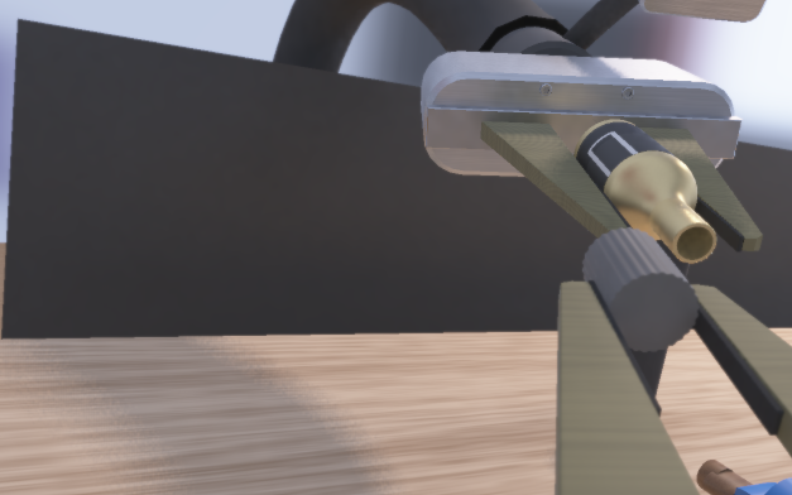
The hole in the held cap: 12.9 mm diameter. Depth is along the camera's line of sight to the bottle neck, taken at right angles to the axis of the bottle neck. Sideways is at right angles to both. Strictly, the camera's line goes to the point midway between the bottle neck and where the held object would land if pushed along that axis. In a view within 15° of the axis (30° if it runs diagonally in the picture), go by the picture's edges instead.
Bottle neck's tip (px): [694, 243]
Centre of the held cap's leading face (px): [621, 264]
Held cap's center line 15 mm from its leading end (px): [644, 299]
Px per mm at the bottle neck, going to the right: 4.1
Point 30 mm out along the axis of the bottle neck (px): [751, 301]
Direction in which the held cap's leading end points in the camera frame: [-0.04, -0.38, 0.92]
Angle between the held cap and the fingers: 0°
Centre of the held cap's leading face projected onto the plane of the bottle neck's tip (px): [590, 218]
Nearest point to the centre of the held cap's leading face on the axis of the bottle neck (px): [742, 292]

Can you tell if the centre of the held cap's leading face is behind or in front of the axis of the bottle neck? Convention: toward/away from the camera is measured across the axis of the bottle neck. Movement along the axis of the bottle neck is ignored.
In front

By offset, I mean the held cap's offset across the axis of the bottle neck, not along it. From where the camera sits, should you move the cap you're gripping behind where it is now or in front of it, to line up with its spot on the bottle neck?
Behind

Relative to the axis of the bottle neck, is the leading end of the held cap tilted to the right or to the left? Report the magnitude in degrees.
1° right

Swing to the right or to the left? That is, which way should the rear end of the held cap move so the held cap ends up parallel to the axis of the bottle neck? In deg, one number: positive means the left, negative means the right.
-1

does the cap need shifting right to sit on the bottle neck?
yes

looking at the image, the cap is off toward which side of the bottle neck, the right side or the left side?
the left side
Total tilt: 1°
